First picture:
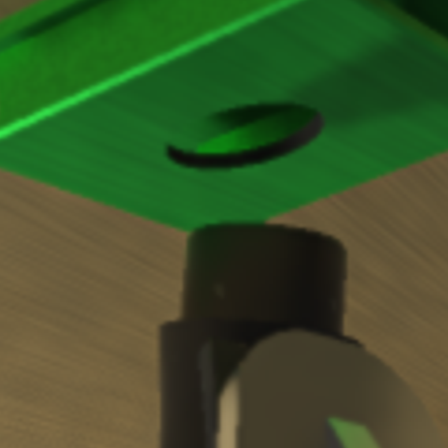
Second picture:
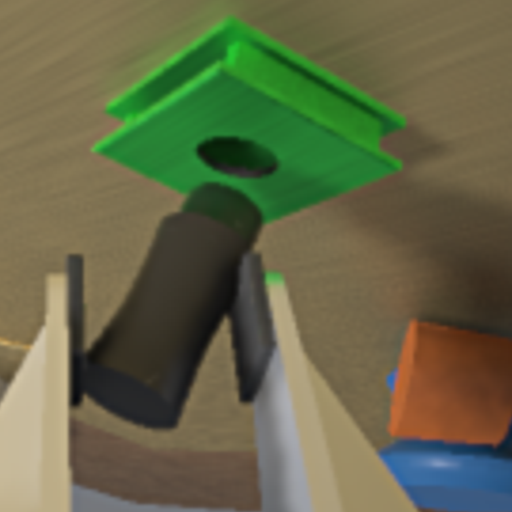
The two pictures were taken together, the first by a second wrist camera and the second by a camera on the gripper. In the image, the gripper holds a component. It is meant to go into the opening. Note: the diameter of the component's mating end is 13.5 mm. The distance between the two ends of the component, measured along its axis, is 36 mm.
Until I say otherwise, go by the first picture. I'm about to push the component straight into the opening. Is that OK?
Not yet. Tilt the component's back end 16 degrees right and 5 degrees towards the camera, pivoting on its tip. Then slide it straight in.
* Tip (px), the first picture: (266, 240)
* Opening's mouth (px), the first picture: (244, 137)
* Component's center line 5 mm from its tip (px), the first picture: (262, 299)
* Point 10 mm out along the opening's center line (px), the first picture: (267, 245)
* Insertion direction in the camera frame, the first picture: [-0.14, -0.89, 0.43]
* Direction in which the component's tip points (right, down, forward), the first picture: [0.11, -0.95, 0.30]
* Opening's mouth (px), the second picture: (237, 158)
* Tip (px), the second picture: (226, 209)
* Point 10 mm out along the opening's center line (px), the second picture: (225, 212)
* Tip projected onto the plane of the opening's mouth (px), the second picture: (237, 158)
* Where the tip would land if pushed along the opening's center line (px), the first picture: (244, 137)
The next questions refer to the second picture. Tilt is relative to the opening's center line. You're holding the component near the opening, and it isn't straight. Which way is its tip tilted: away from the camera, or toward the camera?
away
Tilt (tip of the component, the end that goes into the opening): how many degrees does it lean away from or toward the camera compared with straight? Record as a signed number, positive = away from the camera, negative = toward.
11°
